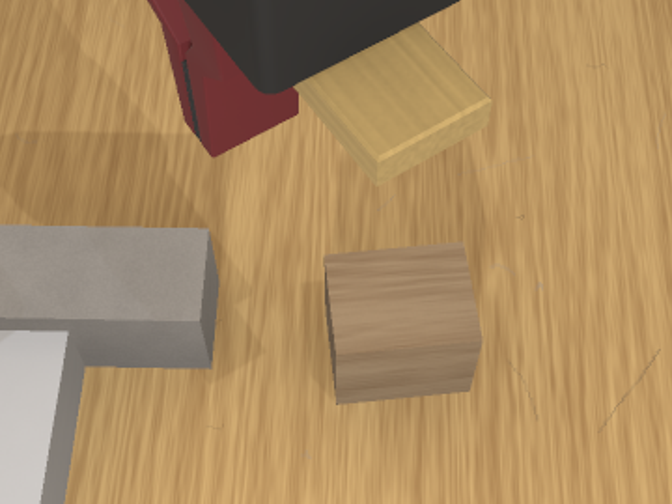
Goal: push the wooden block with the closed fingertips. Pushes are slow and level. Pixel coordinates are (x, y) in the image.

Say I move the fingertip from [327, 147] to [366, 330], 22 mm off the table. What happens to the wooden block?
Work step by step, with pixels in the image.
In the image, it goes mostly down.
The center of mass is at [398, 324]. Projected to the push's height, it's at [399, 313].
The push's line passes left of the center of mass.
Pushing down, left of the center of mass, turns it counterclockwise.
Answer: It slides, and turns counterclockwise by about 40° (seen from above).
